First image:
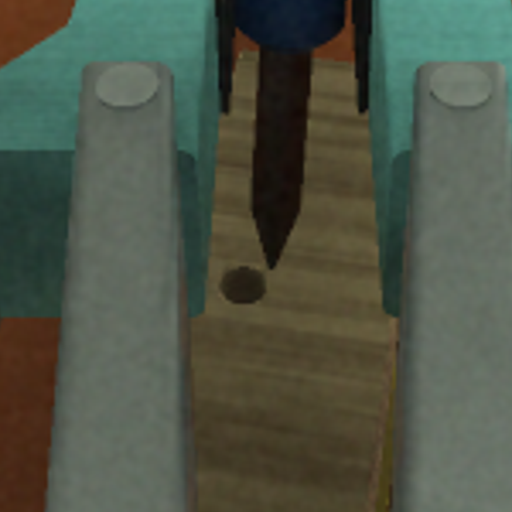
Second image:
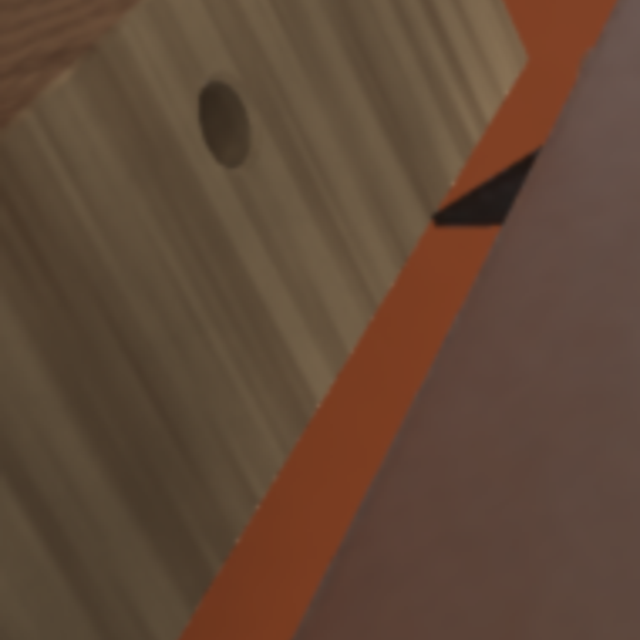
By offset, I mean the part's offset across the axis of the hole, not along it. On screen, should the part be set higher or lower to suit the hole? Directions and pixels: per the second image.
higher

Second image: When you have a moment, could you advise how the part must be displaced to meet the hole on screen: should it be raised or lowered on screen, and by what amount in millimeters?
Raised, 9.5 mm

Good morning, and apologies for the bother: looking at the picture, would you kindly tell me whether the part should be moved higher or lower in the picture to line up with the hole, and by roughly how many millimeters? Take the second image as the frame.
Higher, by 9.5 mm

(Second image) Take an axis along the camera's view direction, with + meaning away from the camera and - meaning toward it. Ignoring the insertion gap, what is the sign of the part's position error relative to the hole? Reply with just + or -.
-

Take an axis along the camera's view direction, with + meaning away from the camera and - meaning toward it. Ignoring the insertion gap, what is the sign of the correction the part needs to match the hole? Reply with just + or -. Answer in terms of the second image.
+

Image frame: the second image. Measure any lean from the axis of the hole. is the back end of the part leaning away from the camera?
yes
